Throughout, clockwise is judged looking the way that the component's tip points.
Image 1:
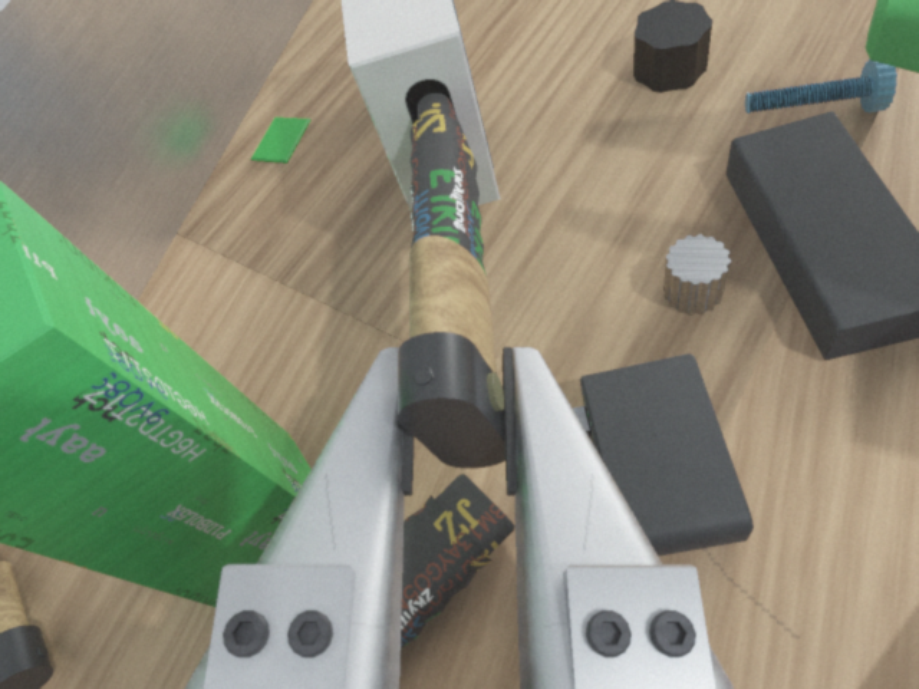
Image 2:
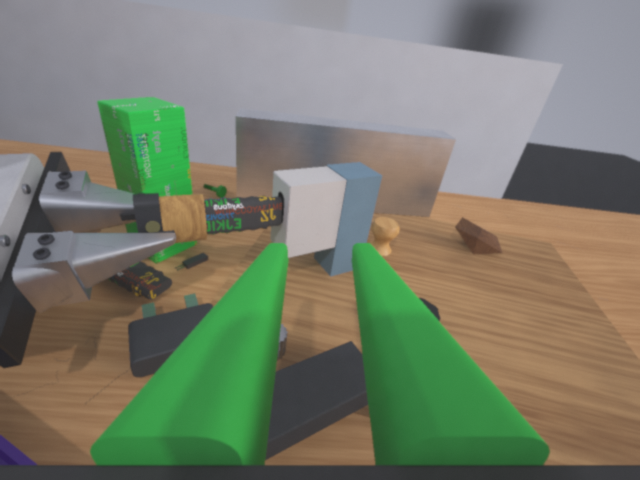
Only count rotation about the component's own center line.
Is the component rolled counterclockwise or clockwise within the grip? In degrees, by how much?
19° counterclockwise
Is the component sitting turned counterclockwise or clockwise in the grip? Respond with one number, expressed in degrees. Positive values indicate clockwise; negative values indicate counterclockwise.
-19
